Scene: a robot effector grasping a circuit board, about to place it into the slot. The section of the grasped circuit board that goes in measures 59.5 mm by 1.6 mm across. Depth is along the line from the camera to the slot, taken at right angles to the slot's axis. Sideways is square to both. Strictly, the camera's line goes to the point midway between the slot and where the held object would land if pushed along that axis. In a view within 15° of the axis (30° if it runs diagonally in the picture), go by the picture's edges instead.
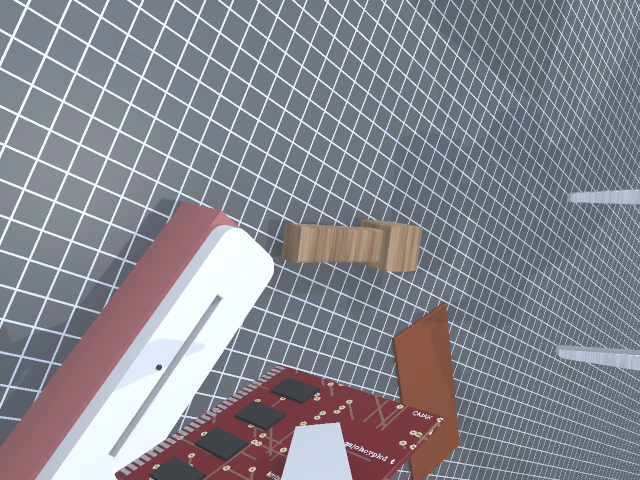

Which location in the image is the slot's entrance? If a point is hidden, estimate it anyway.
(168,373)

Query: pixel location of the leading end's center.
(206,414)

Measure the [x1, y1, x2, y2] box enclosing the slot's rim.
[108, 295, 222, 458]

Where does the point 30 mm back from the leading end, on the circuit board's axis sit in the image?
(279,447)

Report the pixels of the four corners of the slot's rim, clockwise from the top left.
(217,295), (222,299), (115,458), (108,455)

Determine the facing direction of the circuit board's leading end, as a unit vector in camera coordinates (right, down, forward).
[-0.74, -0.09, 0.67]

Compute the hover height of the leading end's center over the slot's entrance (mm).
31.7 mm

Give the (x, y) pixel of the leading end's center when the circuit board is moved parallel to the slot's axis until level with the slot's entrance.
(154,378)

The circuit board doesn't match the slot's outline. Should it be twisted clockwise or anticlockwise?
anticlockwise

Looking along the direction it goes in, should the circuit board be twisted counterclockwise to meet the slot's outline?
Yes.

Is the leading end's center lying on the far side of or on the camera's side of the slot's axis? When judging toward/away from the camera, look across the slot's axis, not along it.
camera's side

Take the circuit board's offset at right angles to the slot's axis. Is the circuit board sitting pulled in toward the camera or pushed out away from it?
Pulled in toward the camera, 3.4 mm.
